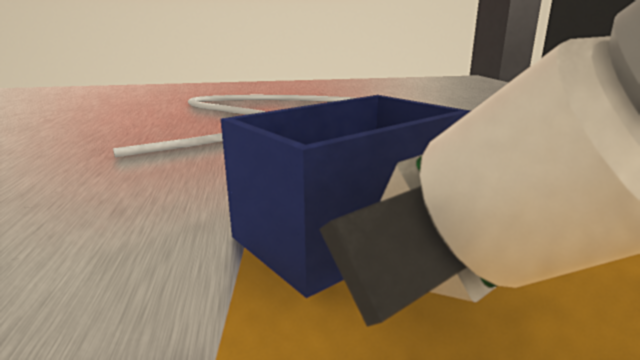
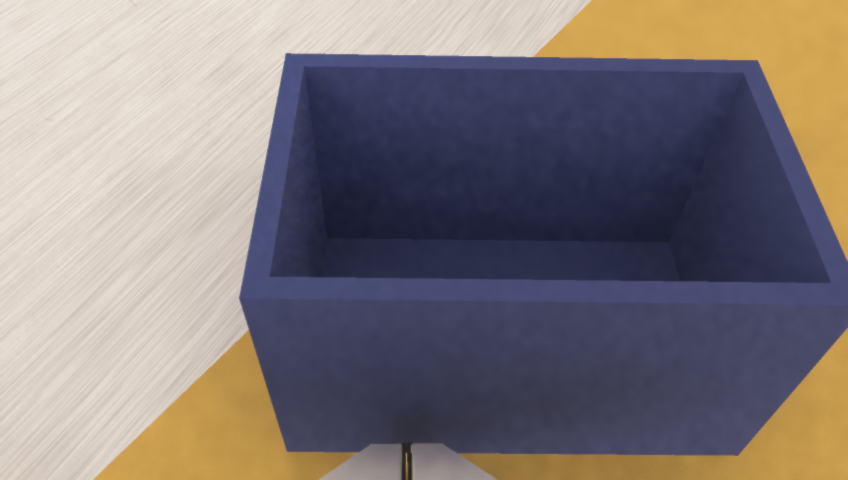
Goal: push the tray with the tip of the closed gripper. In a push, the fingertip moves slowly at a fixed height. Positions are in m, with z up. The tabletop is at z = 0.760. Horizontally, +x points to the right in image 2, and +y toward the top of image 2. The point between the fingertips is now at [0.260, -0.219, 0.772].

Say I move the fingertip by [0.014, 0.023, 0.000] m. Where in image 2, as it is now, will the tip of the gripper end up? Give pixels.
[474, 368]

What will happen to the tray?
It slides along with almost no turn.
